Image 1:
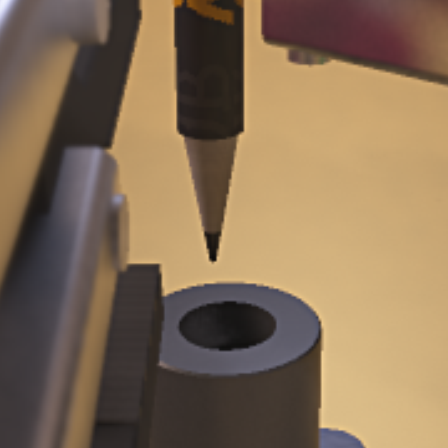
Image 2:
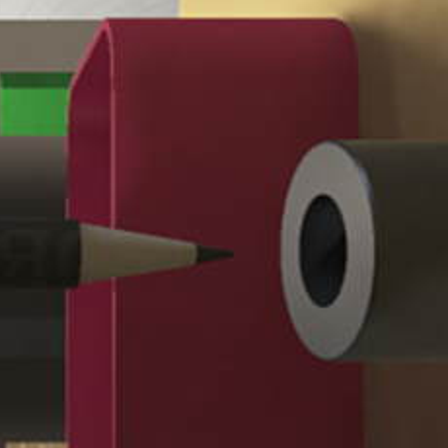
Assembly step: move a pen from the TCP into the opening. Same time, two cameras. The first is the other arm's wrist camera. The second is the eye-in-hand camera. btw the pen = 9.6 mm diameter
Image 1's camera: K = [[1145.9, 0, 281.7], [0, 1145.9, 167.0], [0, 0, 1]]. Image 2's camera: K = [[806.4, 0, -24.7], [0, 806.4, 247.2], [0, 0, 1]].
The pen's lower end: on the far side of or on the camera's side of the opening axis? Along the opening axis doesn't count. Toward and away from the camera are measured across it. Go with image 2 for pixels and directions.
far side
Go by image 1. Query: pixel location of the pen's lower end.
(213, 260)
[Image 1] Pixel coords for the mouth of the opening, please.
(227, 325)
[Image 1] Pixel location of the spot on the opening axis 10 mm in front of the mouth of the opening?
(226, 266)
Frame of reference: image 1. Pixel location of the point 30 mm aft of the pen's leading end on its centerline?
(209, 67)
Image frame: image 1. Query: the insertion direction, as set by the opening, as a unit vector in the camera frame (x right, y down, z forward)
[-0.01, 0.93, 0.37]
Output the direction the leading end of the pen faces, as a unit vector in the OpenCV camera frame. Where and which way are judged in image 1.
[-0.01, 0.93, 0.36]
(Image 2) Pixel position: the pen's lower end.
(232, 254)
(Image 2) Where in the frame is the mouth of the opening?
(321, 250)
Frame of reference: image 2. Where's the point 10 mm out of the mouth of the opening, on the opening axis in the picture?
(245, 250)
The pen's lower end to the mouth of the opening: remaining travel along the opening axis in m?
0.011 m
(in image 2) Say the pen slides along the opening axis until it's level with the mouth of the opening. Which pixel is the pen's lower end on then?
(315, 254)
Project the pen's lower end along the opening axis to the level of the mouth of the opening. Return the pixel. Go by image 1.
(214, 326)
